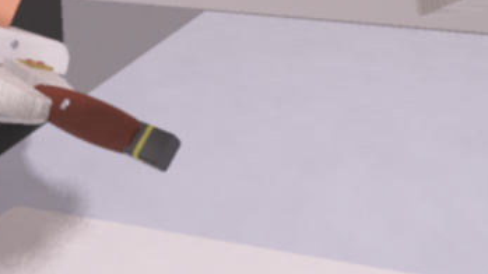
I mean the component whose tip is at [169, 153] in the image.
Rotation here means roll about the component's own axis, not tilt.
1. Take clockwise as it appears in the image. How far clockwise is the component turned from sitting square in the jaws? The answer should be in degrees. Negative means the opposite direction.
24.3

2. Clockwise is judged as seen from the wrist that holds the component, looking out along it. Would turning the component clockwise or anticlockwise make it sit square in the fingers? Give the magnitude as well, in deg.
clockwise, 24.3°

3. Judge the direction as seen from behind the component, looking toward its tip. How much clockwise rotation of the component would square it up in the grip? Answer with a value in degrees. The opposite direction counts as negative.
24.3
